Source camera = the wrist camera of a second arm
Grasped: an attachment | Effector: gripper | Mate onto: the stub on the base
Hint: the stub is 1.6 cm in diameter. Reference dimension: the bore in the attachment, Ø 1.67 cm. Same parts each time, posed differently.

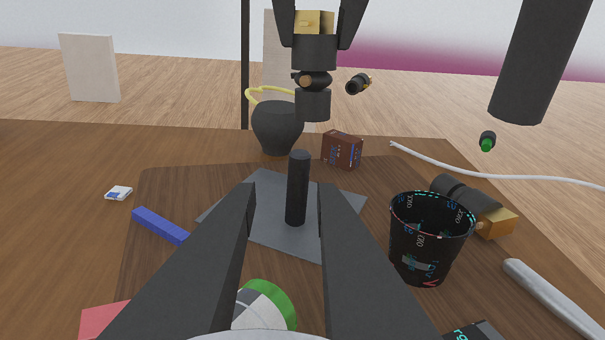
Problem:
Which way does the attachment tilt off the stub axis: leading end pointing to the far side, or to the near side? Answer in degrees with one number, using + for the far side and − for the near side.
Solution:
-7
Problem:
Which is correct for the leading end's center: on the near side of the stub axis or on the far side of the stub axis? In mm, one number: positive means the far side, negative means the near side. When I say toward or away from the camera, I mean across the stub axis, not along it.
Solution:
5.0
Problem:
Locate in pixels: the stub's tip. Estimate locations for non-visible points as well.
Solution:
[300, 152]

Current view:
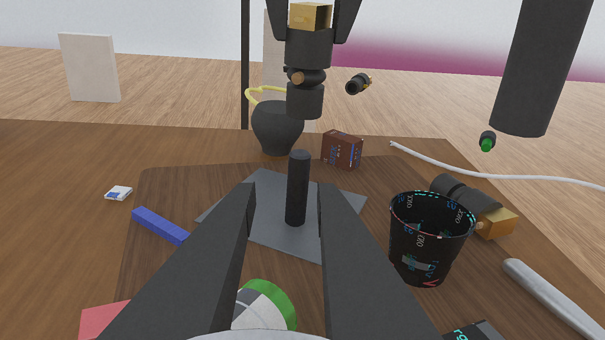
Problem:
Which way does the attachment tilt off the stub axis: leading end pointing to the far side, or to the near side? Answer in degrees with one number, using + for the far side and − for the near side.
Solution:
0
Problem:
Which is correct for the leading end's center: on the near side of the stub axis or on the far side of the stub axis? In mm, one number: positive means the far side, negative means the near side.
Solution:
0.0
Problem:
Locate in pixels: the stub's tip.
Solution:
[300, 152]

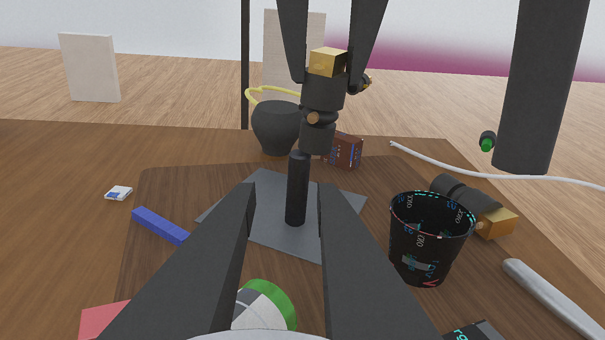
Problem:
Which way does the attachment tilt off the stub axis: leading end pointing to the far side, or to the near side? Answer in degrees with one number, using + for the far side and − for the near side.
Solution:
-1
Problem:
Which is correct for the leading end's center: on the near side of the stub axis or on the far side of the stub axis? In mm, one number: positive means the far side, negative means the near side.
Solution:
5.1
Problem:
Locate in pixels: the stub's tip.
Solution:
[300, 152]

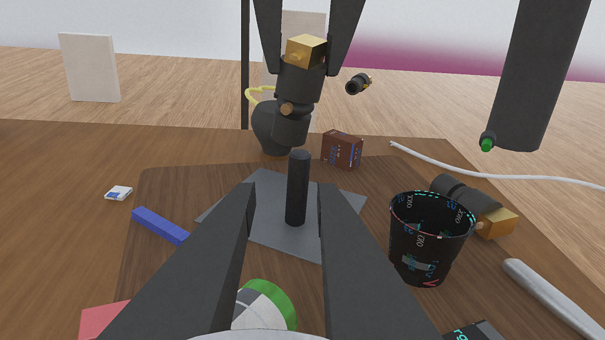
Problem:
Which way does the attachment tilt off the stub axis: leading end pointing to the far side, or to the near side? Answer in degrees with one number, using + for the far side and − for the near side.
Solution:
4
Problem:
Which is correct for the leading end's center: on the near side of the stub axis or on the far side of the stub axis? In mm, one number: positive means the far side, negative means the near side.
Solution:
1.5
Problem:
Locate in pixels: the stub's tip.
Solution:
[300, 152]
